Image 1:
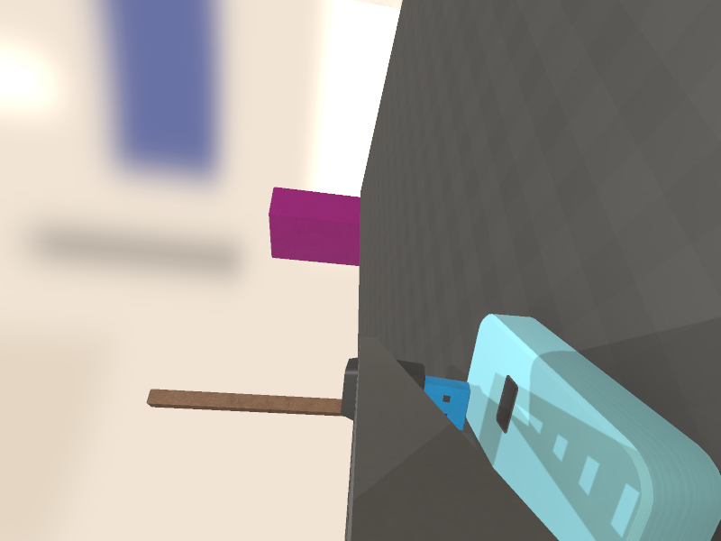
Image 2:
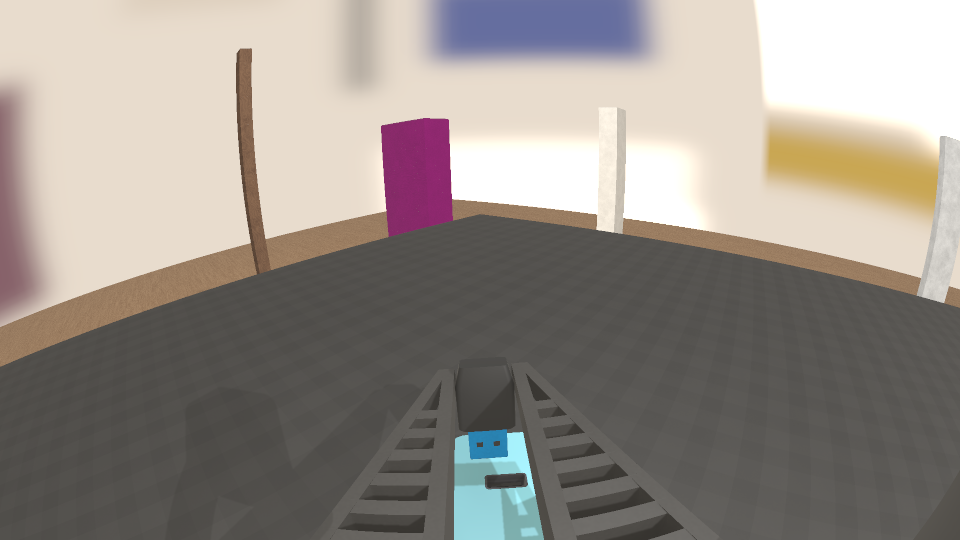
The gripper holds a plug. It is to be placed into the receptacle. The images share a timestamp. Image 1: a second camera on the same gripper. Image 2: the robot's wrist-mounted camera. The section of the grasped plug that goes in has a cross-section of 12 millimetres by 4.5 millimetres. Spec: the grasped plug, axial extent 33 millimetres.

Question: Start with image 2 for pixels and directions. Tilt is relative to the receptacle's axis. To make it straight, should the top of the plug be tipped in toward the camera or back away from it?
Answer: It should be tipped 13 degrees in toward the camera.
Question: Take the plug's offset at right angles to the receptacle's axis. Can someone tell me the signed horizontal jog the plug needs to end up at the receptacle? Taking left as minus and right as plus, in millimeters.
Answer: +6 mm
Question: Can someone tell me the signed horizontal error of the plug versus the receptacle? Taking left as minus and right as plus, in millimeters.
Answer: -6 mm
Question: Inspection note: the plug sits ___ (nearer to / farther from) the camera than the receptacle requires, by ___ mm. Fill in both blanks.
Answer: Farther from, 5 mm
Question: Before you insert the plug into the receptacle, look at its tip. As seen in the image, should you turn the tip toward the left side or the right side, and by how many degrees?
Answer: The left side, 2 degrees
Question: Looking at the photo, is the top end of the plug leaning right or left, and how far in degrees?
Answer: Left, 2°
